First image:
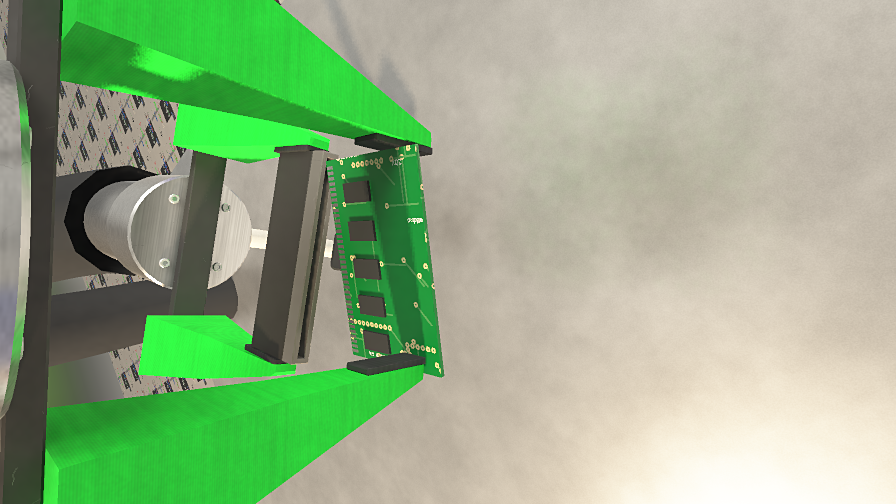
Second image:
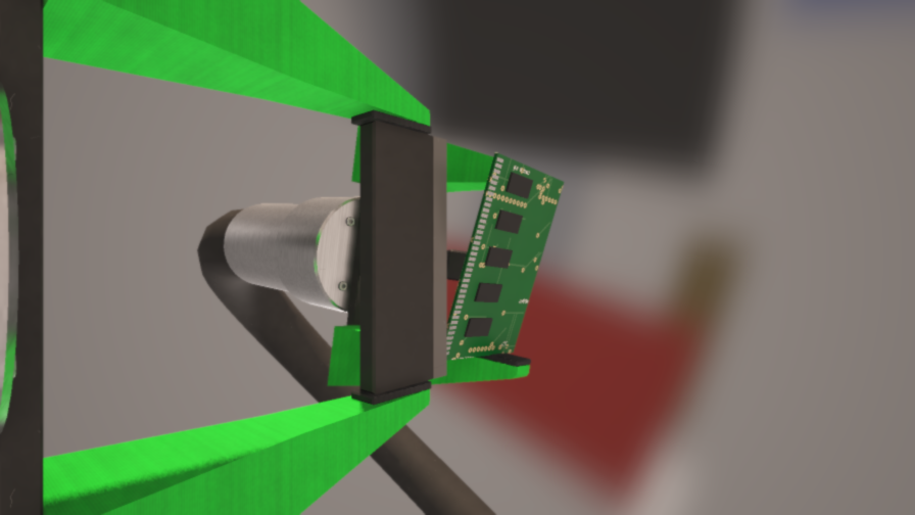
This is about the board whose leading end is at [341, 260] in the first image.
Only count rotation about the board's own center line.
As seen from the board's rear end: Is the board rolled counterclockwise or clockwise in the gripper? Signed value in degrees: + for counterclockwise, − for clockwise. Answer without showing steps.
12
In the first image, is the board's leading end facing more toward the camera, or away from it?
away
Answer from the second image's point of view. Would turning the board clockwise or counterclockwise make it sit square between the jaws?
counterclockwise
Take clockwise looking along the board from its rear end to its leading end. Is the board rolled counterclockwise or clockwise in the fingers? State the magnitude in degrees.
12° counterclockwise
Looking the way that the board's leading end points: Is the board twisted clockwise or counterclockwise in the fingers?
counterclockwise
